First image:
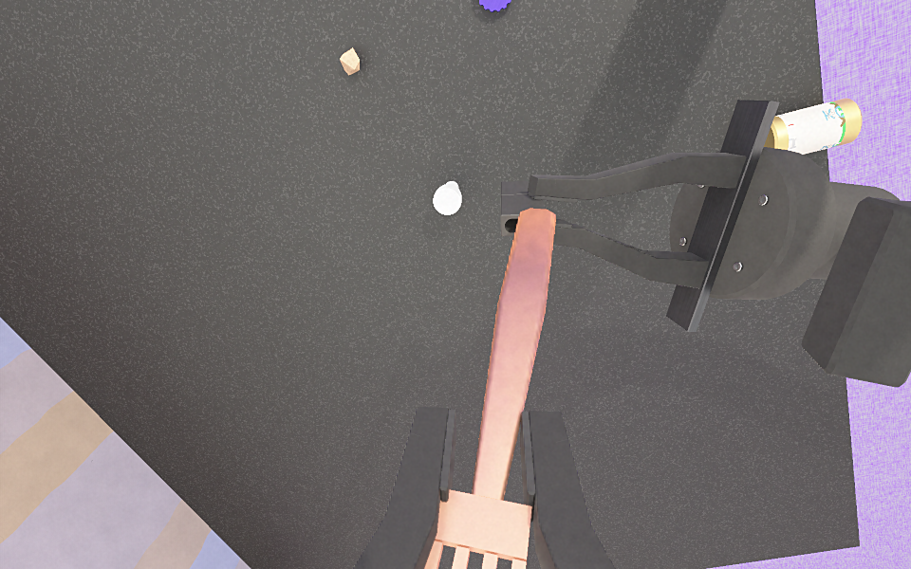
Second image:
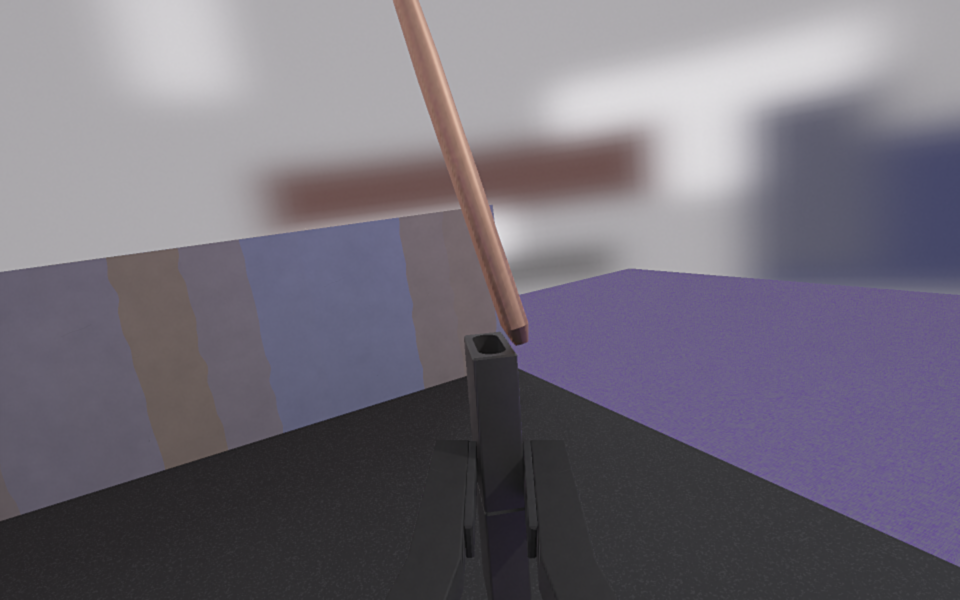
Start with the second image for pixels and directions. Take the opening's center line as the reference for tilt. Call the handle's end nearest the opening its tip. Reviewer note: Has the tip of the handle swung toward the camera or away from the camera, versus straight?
The tip has swung 7° toward the camera.
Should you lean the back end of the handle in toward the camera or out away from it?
toward
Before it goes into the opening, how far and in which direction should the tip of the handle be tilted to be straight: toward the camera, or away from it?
7° away from the camera
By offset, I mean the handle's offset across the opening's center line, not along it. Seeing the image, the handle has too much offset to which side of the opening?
The right
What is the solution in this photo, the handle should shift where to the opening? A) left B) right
A
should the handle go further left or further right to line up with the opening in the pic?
further left
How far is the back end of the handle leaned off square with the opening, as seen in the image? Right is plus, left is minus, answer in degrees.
-15°
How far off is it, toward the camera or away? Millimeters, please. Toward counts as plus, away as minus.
+5 mm
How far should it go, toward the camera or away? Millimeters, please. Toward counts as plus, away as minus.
-5 mm
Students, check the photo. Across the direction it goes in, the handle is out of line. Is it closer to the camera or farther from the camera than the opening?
Closer
